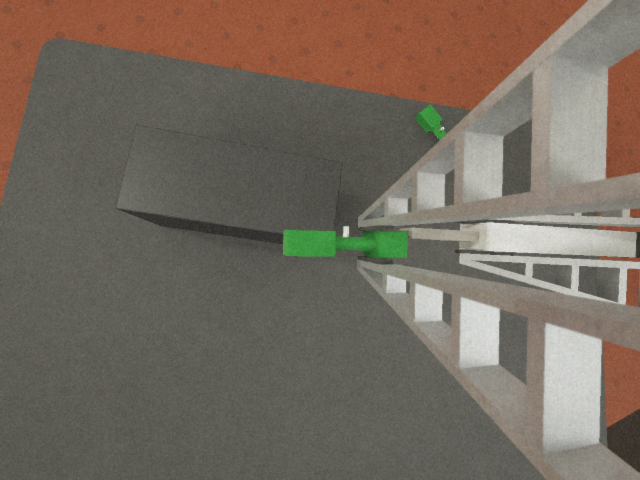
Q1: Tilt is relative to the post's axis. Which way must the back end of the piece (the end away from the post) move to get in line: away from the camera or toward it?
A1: Away from the camera

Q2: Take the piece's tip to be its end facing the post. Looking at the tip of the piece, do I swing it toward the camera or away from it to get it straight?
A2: Toward

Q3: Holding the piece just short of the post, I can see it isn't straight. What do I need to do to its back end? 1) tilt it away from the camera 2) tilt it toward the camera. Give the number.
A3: 1

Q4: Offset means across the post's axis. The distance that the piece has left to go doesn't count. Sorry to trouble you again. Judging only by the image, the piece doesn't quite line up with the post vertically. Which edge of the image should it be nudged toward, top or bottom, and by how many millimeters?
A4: Top, 4.7 mm

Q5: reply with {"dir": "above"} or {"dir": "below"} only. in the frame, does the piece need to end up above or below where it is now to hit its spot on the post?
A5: {"dir": "above"}

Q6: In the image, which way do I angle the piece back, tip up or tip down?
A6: Tip down
